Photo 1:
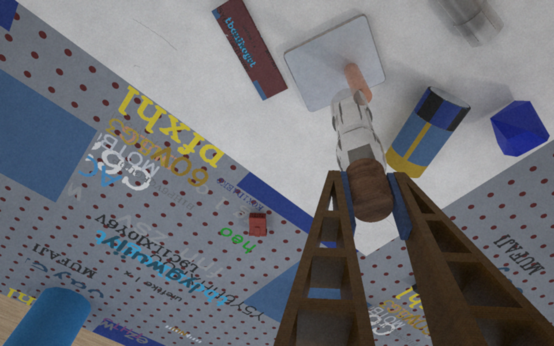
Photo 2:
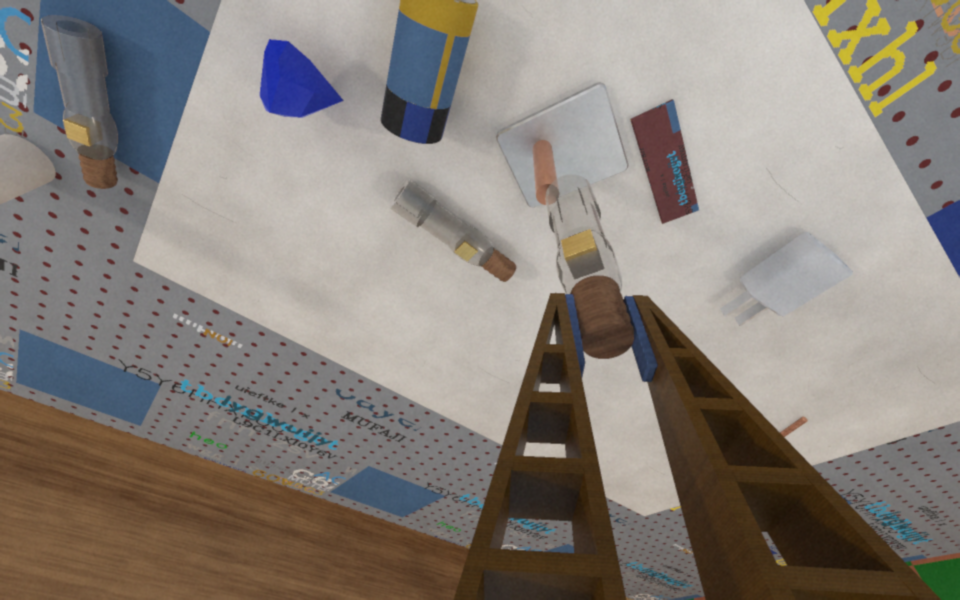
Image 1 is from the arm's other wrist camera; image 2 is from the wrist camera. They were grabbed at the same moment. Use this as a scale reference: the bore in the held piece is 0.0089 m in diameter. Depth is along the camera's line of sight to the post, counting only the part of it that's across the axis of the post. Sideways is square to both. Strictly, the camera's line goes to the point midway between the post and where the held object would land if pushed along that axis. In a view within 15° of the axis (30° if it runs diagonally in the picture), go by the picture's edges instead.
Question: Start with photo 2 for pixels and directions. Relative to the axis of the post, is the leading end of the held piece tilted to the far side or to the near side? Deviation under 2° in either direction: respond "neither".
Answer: neither
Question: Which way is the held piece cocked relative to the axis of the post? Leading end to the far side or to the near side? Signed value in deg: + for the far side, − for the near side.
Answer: 1
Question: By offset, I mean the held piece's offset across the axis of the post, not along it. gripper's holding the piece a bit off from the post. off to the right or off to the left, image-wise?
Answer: to the right
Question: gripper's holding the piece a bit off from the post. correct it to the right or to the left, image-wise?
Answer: to the left
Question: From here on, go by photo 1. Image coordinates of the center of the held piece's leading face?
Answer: (348, 105)
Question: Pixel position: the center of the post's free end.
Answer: (362, 96)
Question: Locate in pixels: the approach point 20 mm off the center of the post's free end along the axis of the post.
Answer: (370, 114)
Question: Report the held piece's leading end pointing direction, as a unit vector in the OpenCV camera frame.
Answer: [0.08, -0.58, 0.81]
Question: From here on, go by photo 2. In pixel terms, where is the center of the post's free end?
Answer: (547, 194)
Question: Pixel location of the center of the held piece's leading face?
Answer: (568, 196)
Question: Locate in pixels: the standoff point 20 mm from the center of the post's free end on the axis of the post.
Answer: (550, 223)
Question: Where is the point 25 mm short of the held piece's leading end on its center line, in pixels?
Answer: (578, 233)
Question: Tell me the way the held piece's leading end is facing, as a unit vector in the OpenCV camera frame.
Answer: [0.03, -0.64, 0.76]
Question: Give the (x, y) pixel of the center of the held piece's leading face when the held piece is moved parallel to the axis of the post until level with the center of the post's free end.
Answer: (567, 189)
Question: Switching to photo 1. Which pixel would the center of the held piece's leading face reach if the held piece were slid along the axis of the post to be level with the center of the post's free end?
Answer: (347, 101)
